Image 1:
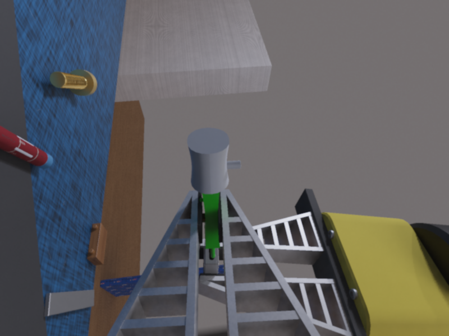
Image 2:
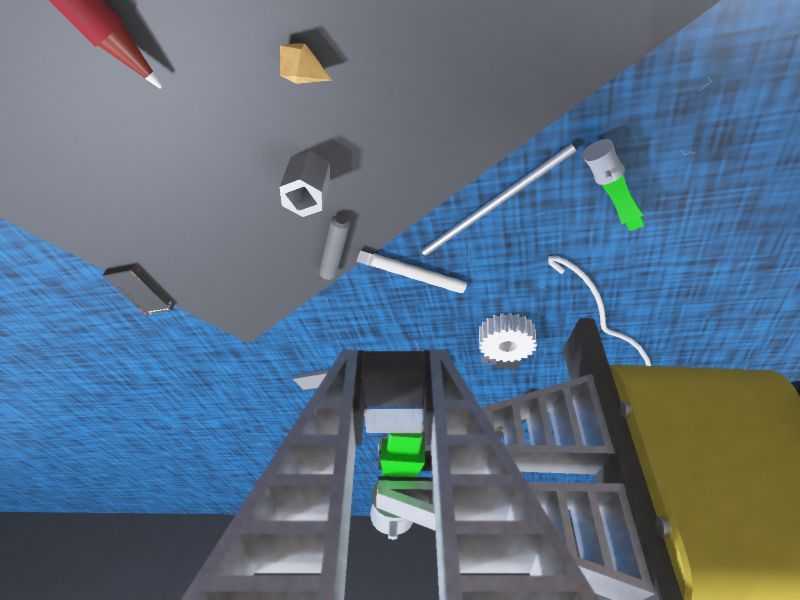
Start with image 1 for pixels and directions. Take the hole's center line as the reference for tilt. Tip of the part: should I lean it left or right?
Left.
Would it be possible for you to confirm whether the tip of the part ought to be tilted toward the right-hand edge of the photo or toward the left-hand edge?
It ought to be tilted toward the left-hand edge.
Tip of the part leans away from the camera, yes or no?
No
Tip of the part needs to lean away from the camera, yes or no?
Yes
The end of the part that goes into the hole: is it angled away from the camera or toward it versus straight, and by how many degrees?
Toward the camera, 3°
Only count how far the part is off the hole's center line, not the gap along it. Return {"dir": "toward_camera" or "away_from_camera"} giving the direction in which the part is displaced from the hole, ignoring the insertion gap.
{"dir": "toward_camera"}
